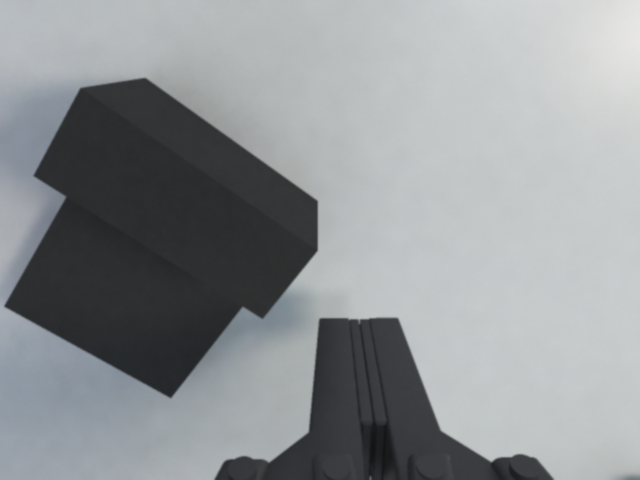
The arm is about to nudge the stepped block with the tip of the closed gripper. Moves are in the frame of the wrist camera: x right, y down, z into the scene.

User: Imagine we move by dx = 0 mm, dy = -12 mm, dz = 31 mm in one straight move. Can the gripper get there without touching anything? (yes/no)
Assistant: no

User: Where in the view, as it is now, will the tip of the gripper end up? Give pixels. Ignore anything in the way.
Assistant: [350, 285]

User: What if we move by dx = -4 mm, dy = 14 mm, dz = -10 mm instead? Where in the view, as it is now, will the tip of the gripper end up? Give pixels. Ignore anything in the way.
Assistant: [346, 410]

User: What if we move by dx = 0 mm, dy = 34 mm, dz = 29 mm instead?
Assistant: [350, 429]
